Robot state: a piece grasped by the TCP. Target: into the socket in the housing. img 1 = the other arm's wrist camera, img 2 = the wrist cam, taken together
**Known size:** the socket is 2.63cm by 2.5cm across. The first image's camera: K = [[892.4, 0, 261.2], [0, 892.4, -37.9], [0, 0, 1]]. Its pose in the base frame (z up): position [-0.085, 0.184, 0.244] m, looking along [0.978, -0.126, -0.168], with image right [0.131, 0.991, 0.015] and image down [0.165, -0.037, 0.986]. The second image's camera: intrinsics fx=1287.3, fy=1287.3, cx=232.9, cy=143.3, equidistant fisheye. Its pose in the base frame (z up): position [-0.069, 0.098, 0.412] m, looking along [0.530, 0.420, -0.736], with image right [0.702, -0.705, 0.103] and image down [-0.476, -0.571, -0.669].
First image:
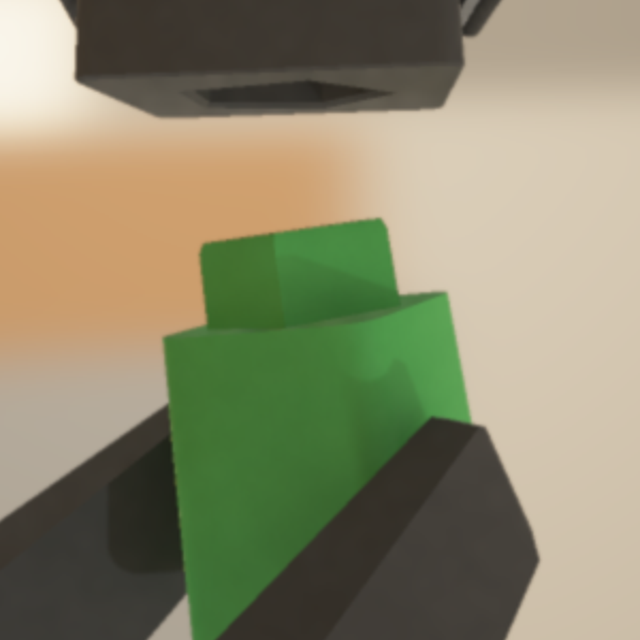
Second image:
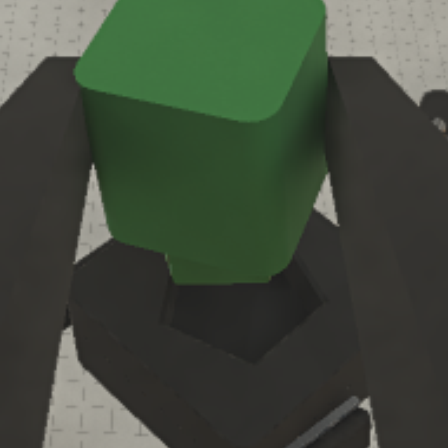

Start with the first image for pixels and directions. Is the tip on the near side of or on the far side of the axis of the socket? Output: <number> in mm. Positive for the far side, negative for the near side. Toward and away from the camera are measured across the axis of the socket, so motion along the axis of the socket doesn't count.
-2.4
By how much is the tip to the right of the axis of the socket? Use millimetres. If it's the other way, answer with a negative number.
1.2
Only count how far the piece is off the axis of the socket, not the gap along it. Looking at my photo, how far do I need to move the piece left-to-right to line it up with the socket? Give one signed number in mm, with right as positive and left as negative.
-1.2 mm
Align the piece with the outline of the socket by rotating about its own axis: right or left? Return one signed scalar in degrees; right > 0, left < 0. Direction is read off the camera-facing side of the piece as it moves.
25
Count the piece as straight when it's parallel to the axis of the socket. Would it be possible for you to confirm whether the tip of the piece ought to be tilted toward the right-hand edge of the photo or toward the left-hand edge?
It ought to be tilted toward the right-hand edge.
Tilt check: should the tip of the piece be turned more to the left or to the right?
right
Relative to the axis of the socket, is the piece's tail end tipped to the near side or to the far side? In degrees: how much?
0°
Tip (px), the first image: [296, 229]
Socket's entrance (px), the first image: [282, 97]
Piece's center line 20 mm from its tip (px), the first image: [322, 409]
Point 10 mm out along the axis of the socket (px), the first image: [284, 176]
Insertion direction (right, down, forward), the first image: [-0.02, -0.96, 0.28]
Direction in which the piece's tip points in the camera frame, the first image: [-0.14, -0.95, 0.28]
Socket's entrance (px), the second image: [239, 289]
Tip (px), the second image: [224, 235]
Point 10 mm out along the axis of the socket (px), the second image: [241, 255]
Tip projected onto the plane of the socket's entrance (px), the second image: [223, 292]
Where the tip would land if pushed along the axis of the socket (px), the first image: [292, 94]
